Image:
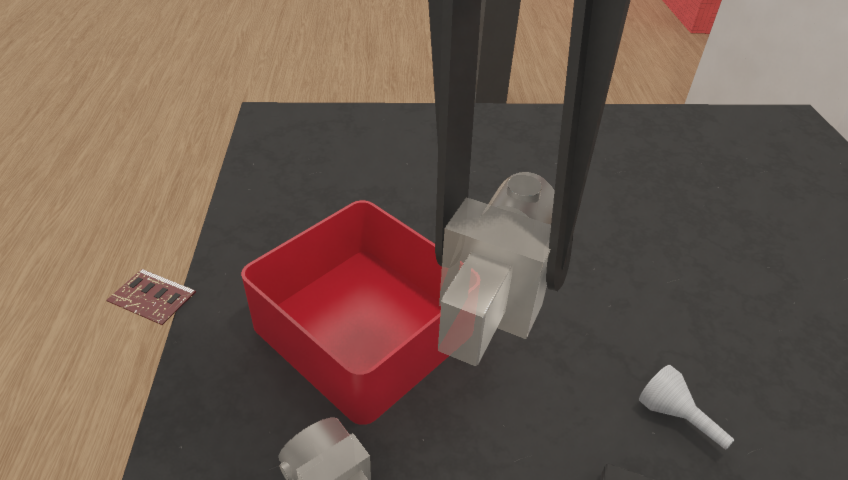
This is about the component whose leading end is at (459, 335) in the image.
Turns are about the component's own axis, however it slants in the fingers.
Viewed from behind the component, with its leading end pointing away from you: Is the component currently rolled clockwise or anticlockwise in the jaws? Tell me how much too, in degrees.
Anticlockwise, 11 degrees
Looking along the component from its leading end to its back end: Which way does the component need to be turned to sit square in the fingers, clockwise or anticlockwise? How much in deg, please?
Anticlockwise, 11 degrees
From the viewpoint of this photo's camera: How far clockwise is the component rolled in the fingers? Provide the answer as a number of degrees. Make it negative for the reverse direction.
11
